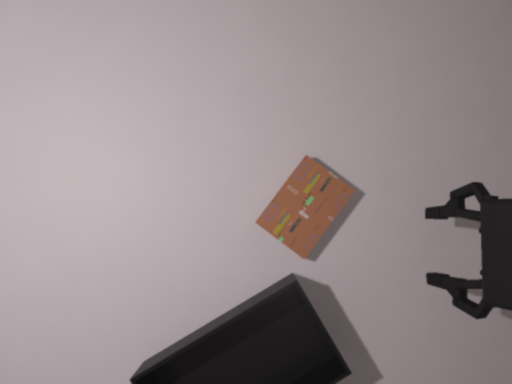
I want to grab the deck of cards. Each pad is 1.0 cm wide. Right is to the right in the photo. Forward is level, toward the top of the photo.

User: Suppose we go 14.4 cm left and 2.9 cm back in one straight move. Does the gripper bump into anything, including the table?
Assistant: Yes
